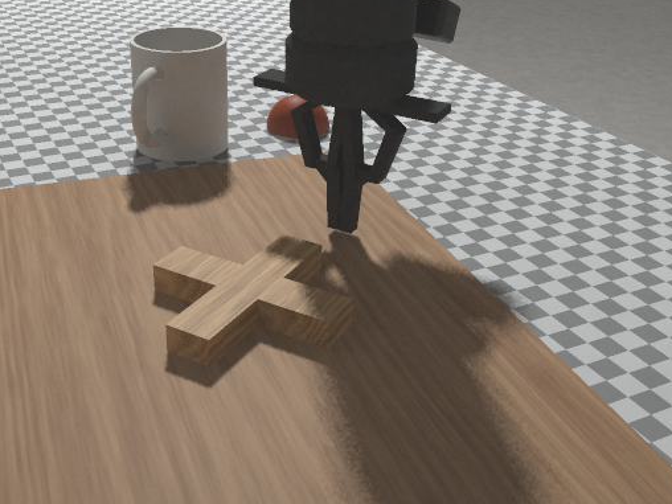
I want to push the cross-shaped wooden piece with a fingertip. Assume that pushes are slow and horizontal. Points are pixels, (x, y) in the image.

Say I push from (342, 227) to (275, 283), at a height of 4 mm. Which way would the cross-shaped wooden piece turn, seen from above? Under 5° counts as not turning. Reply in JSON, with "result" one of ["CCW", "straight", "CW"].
{"result": "straight"}
